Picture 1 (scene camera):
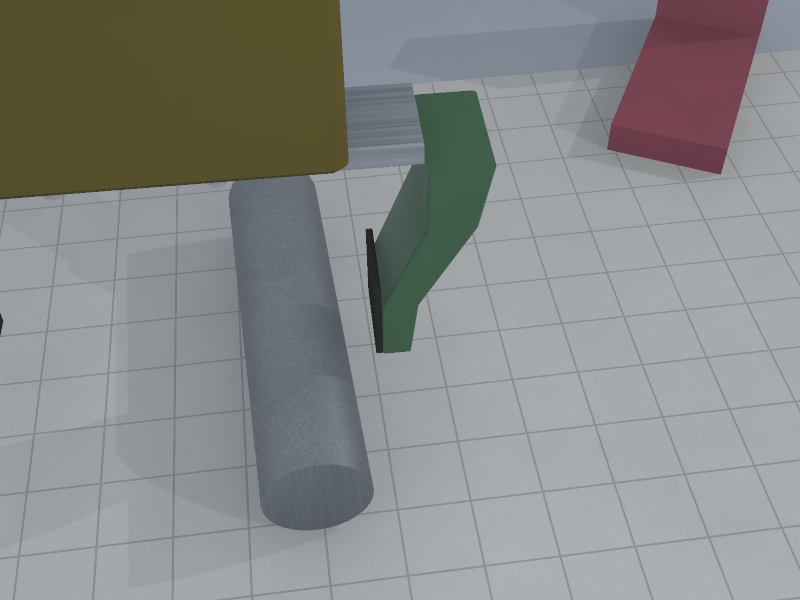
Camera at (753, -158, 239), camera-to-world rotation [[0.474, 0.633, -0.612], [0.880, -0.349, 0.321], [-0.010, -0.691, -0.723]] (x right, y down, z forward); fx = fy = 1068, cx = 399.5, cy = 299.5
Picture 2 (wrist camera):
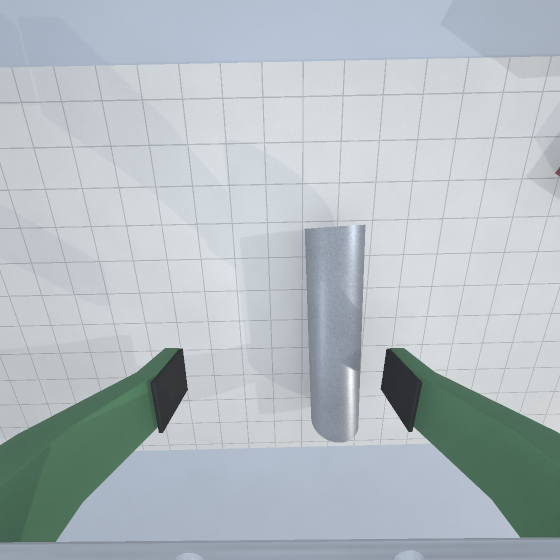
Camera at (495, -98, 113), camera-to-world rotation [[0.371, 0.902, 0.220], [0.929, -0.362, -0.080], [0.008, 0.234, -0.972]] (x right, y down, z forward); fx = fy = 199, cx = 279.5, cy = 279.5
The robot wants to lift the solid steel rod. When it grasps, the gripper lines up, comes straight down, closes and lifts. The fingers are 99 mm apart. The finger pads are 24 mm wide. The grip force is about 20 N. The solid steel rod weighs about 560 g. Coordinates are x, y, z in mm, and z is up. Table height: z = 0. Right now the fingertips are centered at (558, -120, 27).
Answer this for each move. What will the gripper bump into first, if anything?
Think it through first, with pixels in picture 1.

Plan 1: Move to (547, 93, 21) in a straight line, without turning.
Path of the gripper's tip: (187, 337) to (768, 102)
Height above the table: 27 mm to 21 mm
After 73 mm, a finger hits the solid steel rod at (247, 231).
Answer: The solid steel rod
